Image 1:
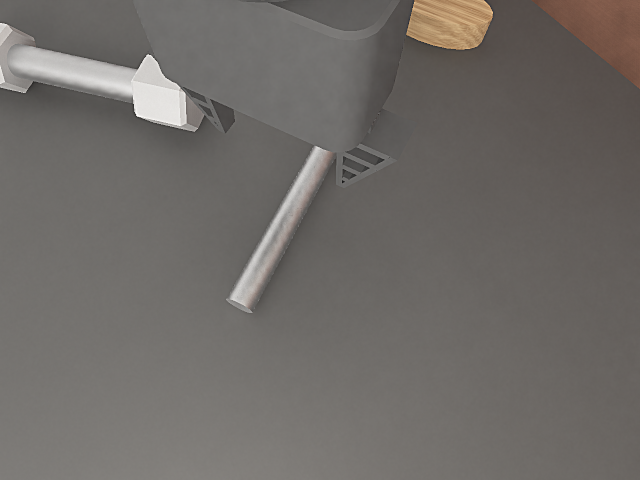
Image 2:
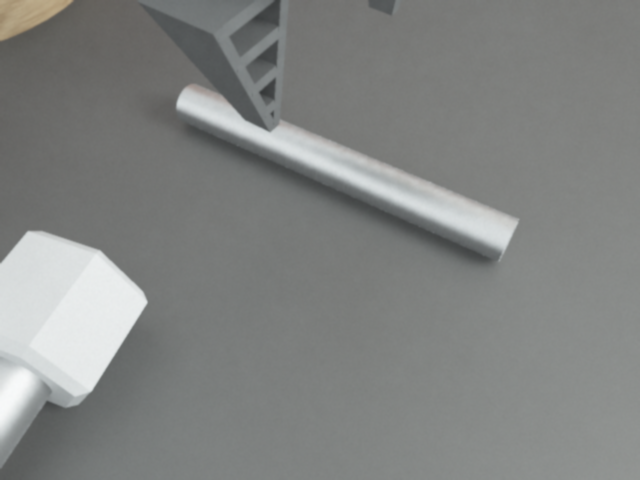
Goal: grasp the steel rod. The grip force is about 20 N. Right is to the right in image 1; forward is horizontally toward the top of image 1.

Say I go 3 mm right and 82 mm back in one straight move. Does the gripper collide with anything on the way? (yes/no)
no
